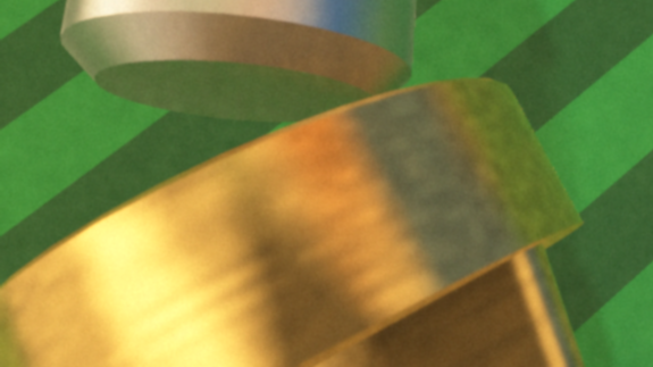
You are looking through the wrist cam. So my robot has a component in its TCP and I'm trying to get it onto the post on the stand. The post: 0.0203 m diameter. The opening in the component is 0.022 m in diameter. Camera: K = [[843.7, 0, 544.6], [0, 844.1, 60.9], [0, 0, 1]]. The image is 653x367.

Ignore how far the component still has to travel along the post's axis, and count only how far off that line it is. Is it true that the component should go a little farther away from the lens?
Yes

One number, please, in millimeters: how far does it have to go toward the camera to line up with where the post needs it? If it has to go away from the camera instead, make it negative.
-4 mm

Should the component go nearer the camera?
No

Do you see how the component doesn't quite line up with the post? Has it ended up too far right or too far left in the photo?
It's ended up too far right.

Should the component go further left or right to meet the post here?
left

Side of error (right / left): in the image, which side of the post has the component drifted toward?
Right

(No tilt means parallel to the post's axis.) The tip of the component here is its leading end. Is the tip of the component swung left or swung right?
It's swung left.
